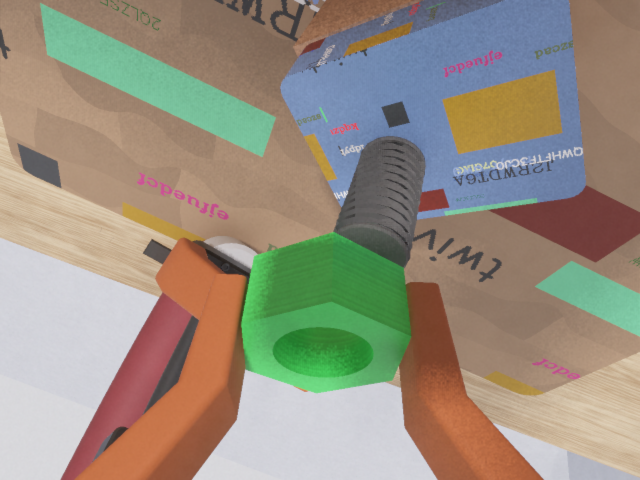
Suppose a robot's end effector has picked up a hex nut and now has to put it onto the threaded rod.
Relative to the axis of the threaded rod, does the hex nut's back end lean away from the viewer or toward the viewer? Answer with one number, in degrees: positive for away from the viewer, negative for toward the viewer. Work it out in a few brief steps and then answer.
If it were straight, the hex nut would be seen about 55° from end-on
It's seen about 53° from end-on
Its back end leans 55 - 53 = 2° toward the viewer, so its leading end points away from the viewer
Answer: -2

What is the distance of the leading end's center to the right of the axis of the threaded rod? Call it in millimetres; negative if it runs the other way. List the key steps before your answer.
Leading end at (325, 287), threaded rod at (368, 254)
Gap along the axis ≈ 14.1 mm
Pushed straight on, it lands at (338, 249)
Its miss has a component of 30.3 px to the left
Scale that way ≈ 3.43 px/mm
Offset = 30.3 / 3.43 = 8.8 mm
Answer: -8.8

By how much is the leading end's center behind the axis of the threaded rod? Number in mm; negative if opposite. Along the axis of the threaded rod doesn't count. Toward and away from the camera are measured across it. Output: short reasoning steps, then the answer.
Leading end at (325, 287), threaded rod at (368, 254)
Gap along the axis ≈ 14.1 mm
Pushed straight on, it lands at (338, 249)
Its miss has a component of 4.1 px away from the viewer
Scale that way ≈ 2.22 px/mm
Offset = 4.1 / 2.22 = 1.8 mm
Answer: 1.8

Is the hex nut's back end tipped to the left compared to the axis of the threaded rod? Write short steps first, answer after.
Leading end at (325, 287)
20 mm back along its center line: (323, 352)
If it were straight, that would be at (304, 350)
The difference has a component of 18.4 px to the right
At about 4.1 px/mm, that's 18.4 / 4.1 = 4.5 mm
Its back end leans asin(4.5 / 20) = 13° that way, so its leading end points to the left
Answer: no

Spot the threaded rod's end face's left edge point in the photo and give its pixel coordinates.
(332, 243)

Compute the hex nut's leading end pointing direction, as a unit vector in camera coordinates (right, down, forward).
[0.04, -0.73, 0.68]

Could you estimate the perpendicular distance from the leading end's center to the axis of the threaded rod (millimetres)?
9.0 mm

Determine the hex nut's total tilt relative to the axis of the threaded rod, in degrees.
13°
